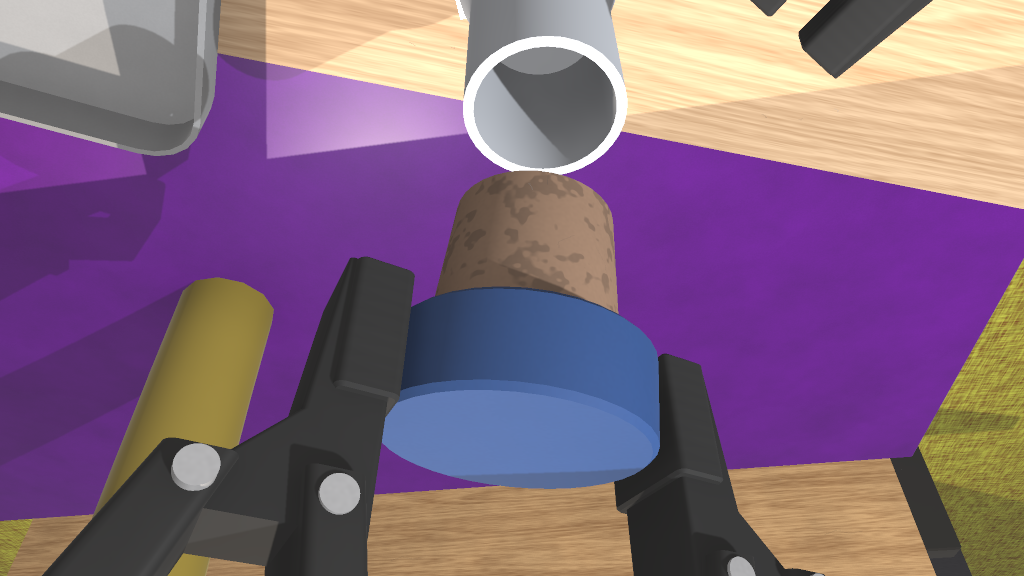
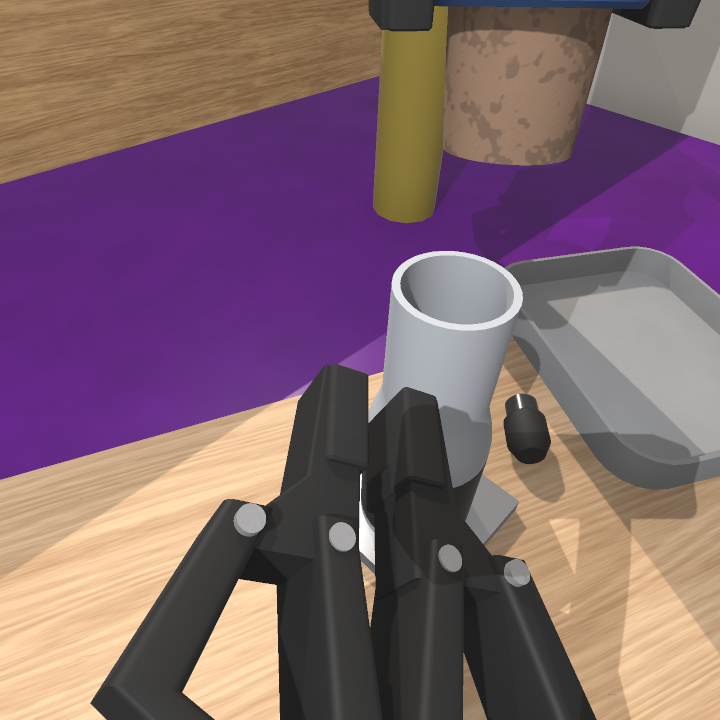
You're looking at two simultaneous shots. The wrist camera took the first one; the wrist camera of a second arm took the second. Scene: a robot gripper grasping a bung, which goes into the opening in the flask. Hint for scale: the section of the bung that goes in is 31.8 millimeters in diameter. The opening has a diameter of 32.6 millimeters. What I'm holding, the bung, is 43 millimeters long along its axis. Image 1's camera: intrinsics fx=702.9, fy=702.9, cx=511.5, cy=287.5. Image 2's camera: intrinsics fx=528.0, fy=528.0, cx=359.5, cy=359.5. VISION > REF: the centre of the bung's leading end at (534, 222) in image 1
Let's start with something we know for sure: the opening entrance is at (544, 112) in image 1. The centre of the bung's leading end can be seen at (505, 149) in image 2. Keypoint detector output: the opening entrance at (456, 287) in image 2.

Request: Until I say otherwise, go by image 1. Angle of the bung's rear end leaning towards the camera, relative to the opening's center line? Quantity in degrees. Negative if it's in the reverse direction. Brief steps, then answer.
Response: Leading end at (534, 222)
30 mm back along its center line: (520, 368)
If it were straight, that would be at (538, 353)
The difference has a component of 17.6 px farther from the camera
At about 3.65 px/mm, that's 17.6 / 3.65 = 4.8 mm
Its rear end leans asin(4.8 / 30) = 9° that way, so its leading end points closer to the camera
=> -9
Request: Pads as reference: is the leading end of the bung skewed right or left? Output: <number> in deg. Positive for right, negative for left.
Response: 1
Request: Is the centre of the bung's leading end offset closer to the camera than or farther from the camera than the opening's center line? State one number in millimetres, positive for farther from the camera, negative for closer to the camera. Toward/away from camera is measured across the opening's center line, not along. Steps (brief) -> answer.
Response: Image 1: leading end at (534, 222), opening at (544, 112)
Image 2: leading end at (505, 149), opening at (456, 287)
Let g be the gap along the axis, d the offset away from image 1's camera, and s the offset to the right in image 1
s ≈ -3.2 mm
In image 1 it looks 19.9 mm out along the axis: 0.57 g + 0.82 d + 0.01 s = 19.9
In image 2 it looks 33.1 mm out along the axis: 0.81 g + 0.35 d - 0.47 s = 33.1
Solving: g = 40.7 mm, d = -4.0 mm
=> -4.0
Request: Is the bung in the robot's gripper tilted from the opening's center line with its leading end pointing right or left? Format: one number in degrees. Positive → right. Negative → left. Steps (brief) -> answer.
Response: Leading end at (534, 222)
30 mm back along its center line: (520, 368)
If it were straight, that would be at (538, 353)
The difference has a component of 19.8 px left
At about 6.21 px/mm, that's 19.8 / 6.21 = 3.2 mm
Its rear end leans asin(3.2 / 30) = 6° that way, so its leading end points right
=> 6
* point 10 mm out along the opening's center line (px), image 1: (546, 138)
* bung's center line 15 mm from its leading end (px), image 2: (517, 76)
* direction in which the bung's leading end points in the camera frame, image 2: [-0.01, 0.83, 0.56]
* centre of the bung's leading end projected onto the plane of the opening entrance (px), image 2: (473, 289)
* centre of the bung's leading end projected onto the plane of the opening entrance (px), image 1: (530, 99)
